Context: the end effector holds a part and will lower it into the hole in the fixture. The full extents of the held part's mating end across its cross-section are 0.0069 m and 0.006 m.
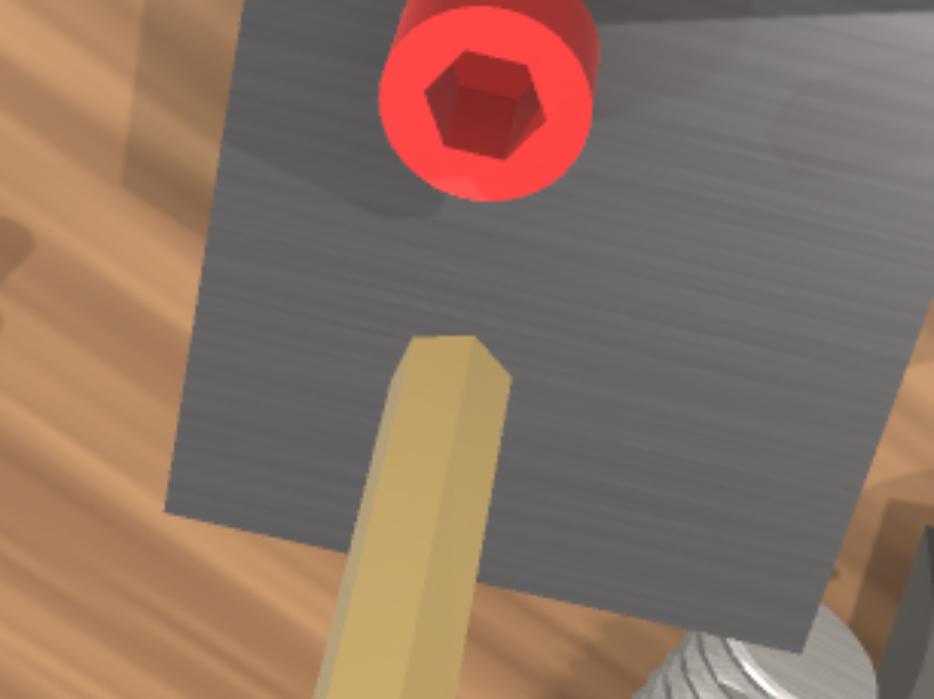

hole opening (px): (485, 106)
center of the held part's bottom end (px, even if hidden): (452, 375)
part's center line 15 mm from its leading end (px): (415, 550)
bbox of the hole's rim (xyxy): [426, 51, 544, 159]
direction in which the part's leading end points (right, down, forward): [0.09, -0.61, 0.79]
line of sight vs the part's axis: 38 degrees
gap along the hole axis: 9.3 mm
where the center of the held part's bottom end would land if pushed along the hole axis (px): (469, 292)
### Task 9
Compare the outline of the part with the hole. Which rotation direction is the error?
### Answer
Counterclockwise
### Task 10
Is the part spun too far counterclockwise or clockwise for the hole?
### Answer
Counterclockwise
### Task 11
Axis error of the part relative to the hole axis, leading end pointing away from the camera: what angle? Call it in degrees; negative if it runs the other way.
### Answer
-5
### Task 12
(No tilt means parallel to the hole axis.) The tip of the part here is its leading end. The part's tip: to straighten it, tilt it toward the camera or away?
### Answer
Away, by 5°.
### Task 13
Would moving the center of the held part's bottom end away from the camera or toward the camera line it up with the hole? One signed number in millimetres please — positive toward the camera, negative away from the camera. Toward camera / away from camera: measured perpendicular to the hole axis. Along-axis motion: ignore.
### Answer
12.2
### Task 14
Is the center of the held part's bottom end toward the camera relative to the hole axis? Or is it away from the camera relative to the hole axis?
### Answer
away
